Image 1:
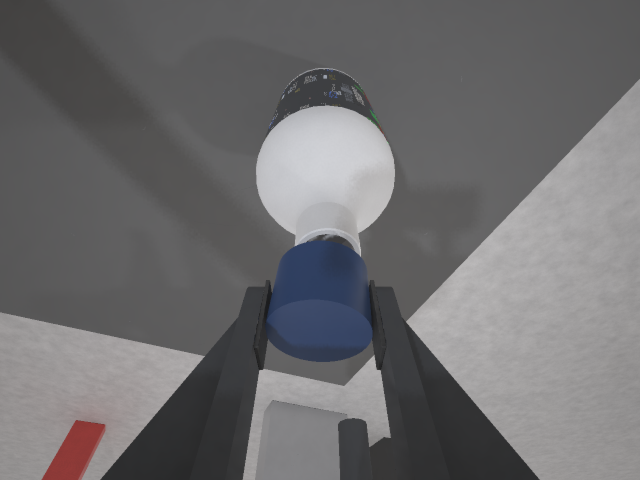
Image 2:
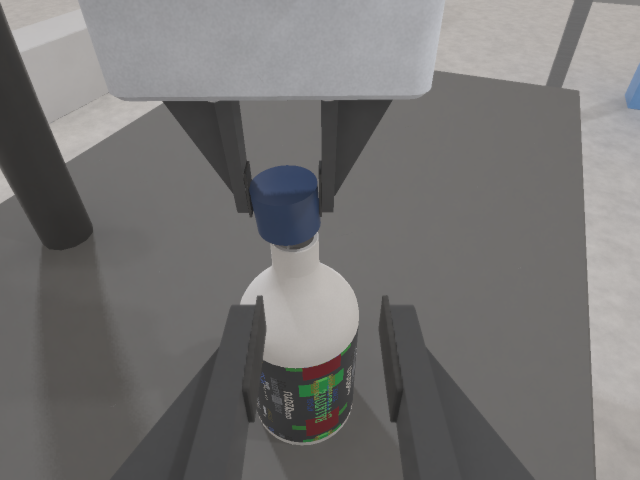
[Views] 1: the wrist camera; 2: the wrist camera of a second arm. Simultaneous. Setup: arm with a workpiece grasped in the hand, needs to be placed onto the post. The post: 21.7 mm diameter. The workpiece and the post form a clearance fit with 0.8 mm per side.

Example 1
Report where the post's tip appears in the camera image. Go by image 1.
[327, 256]
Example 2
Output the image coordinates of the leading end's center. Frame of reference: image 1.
[322, 273]
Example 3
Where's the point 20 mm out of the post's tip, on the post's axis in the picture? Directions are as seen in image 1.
[328, 304]
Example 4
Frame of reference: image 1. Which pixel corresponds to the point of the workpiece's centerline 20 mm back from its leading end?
[318, 330]
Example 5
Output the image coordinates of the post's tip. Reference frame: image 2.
[294, 235]
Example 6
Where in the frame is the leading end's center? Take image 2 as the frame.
[289, 224]
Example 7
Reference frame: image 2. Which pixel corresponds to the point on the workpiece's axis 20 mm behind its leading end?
[283, 186]
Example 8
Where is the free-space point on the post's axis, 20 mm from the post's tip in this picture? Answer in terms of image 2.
[291, 199]
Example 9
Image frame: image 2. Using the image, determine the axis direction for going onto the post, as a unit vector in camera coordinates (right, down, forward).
[0.01, 0.75, 0.66]
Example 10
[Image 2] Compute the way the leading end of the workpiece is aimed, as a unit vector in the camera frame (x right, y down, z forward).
[0.06, 0.73, 0.68]
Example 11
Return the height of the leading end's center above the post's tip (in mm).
7 mm
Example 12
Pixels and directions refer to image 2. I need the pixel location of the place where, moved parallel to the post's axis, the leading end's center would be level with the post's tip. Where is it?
[290, 237]
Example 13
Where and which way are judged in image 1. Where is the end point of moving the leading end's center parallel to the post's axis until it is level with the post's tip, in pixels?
[322, 258]
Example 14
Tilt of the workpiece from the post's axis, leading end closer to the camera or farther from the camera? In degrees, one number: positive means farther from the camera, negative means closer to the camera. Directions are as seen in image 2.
1
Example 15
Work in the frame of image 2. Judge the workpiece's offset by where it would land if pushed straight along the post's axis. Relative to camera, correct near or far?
Far
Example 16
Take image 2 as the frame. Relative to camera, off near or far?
Near
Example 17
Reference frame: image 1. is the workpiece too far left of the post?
yes
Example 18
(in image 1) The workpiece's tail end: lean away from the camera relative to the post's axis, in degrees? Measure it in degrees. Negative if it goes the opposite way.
2
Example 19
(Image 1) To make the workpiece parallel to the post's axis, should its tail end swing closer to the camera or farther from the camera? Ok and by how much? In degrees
Closer, 2°
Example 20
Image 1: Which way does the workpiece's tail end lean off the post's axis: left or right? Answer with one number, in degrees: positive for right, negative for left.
-3
